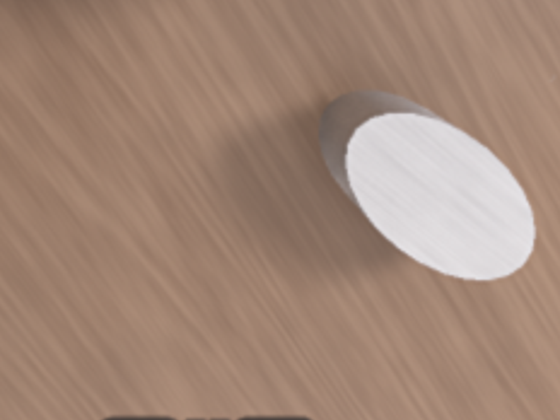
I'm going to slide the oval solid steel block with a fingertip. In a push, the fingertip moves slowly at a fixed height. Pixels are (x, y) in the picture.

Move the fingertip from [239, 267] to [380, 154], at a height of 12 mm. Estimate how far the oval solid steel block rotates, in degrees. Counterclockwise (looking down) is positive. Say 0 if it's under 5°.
-37
